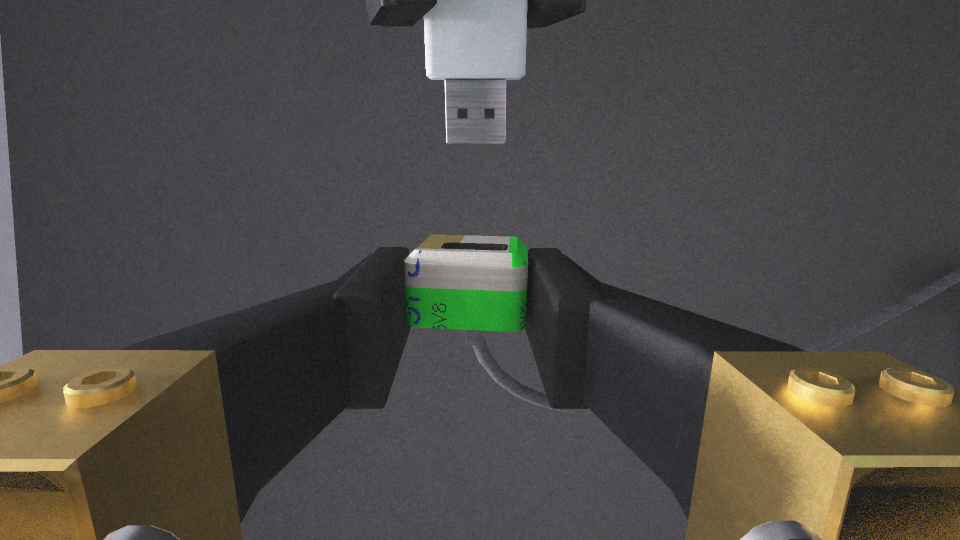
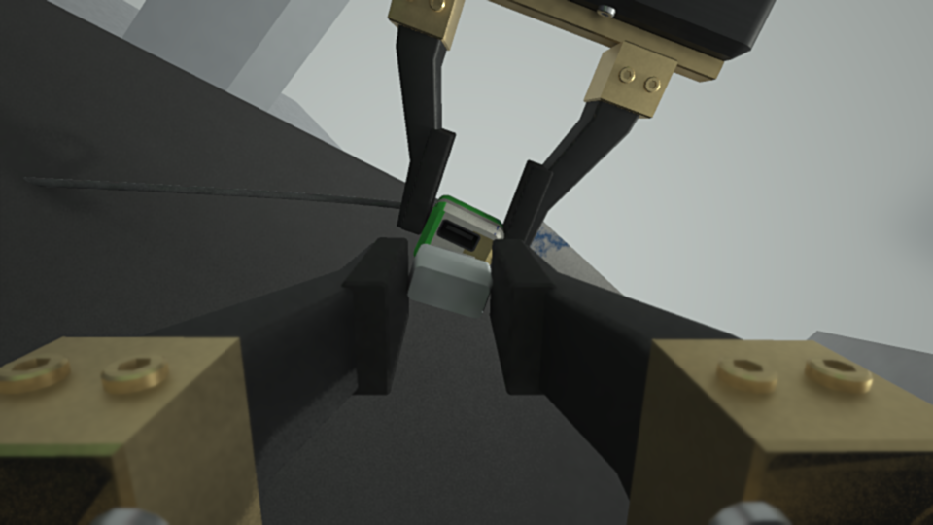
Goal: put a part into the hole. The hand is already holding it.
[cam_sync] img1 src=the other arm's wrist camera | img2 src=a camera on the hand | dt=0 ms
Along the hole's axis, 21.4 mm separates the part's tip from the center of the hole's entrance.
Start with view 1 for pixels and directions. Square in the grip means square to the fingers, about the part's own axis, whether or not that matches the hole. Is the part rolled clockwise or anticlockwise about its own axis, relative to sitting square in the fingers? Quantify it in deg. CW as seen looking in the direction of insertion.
16 degrees clockwise
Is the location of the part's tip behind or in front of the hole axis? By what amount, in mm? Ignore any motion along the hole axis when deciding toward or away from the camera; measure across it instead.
1 mm behind
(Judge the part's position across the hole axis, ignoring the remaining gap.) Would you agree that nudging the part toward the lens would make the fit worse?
No
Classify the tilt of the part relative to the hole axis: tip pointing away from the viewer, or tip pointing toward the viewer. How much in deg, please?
5 degrees away
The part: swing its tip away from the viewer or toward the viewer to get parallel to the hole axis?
Toward
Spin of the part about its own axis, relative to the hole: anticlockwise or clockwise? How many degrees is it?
8 degrees anticlockwise
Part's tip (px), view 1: (475, 142)
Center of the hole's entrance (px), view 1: (474, 246)
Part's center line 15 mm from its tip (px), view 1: (475, 62)
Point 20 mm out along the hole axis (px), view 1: (475, 149)
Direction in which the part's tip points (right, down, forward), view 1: [0.00, 0.94, 0.34]
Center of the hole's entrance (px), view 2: (458, 235)
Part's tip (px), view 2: (452, 258)
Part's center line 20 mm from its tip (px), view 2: (450, 276)
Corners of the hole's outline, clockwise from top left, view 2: (444, 220), (479, 236), (472, 250), (438, 234)
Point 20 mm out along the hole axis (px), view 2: (454, 253)
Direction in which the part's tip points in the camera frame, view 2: [0.00, -0.23, 0.97]
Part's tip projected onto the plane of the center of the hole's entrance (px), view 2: (457, 238)
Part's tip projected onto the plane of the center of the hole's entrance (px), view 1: (474, 245)
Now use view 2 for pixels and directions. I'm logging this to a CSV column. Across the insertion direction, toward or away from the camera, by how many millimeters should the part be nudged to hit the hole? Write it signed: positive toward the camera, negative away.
1
